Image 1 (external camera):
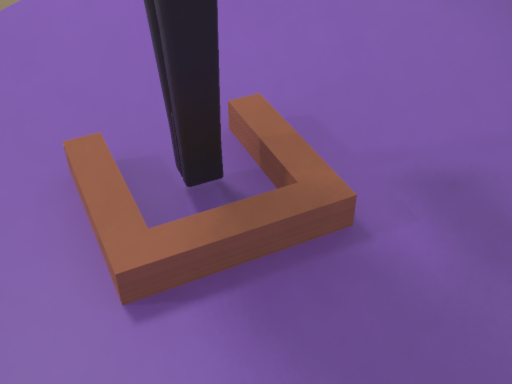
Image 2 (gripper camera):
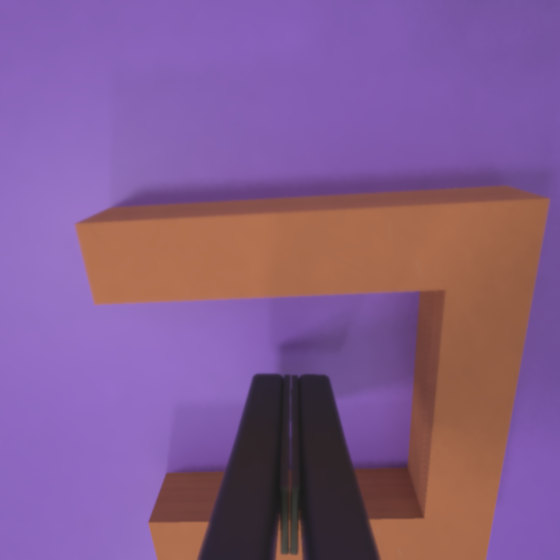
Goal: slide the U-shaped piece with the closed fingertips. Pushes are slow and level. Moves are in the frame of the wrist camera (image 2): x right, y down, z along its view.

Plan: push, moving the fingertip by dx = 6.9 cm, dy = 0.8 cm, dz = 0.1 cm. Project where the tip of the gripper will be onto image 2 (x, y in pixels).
[518, 427]

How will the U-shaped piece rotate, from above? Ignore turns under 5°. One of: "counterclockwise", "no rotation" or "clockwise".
no rotation
